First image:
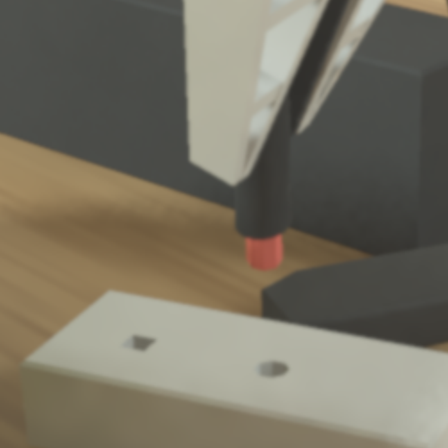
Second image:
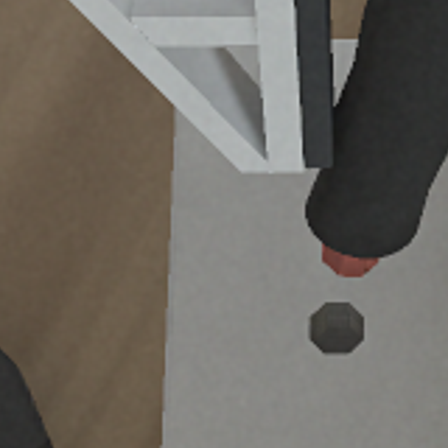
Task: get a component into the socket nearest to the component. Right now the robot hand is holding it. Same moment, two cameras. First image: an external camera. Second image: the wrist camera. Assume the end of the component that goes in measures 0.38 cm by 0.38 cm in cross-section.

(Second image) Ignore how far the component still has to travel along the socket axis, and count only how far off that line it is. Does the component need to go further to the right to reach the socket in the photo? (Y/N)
N
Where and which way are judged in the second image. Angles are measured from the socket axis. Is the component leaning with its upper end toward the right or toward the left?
Its upper end is leaning toward the right.
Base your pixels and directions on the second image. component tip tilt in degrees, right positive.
-11
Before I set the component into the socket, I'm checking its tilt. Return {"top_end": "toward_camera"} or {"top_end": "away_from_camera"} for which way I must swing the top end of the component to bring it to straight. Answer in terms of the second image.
{"top_end": "toward_camera"}
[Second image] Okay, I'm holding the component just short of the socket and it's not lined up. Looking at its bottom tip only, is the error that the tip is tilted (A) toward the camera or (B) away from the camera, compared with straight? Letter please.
A
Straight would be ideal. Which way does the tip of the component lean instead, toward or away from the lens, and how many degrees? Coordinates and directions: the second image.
Toward the lens, 4°
